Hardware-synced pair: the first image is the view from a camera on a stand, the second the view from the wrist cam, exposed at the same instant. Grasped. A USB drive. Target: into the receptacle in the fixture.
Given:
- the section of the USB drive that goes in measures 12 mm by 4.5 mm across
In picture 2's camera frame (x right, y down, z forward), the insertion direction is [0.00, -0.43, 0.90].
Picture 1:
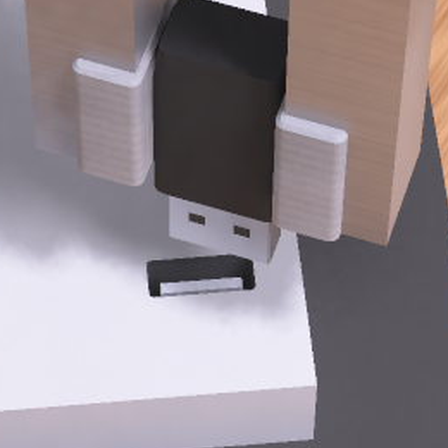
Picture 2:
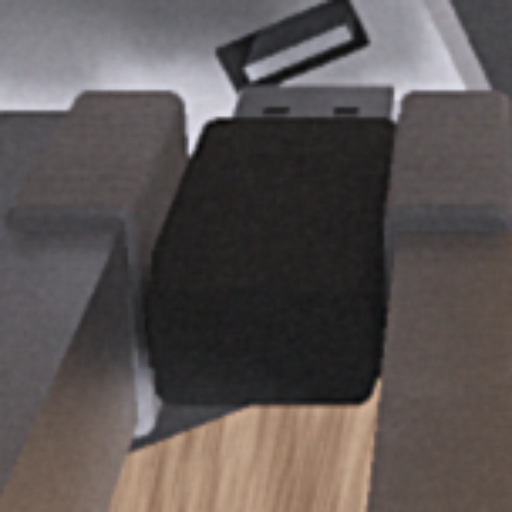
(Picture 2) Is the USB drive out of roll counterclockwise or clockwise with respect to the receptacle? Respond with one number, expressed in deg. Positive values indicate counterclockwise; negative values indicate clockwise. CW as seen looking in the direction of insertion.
-23.9
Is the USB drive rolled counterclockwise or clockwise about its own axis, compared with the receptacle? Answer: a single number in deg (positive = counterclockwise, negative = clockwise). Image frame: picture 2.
-23.9
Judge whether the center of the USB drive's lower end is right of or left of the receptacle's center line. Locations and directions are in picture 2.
right
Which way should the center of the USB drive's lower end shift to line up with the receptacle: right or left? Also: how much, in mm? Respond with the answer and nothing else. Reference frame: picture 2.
left, 3.5 mm
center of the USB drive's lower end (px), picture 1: [225, 235]
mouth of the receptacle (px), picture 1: [200, 275]
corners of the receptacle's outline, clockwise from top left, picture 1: [145, 261], [251, 252], [256, 289], [149, 298]
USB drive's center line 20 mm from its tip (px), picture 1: [226, 138]
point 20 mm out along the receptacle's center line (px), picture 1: [201, 182]
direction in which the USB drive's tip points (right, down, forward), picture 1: [0.03, 0.57, 0.82]
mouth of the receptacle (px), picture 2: [292, 47]
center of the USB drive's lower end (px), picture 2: [319, 111]
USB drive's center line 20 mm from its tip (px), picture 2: [293, 216]
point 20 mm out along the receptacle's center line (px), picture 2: [265, 135]
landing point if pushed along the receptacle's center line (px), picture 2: [331, 59]
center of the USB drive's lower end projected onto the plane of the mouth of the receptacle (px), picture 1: [224, 290]
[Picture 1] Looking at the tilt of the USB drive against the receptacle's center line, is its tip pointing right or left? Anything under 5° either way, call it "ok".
ok
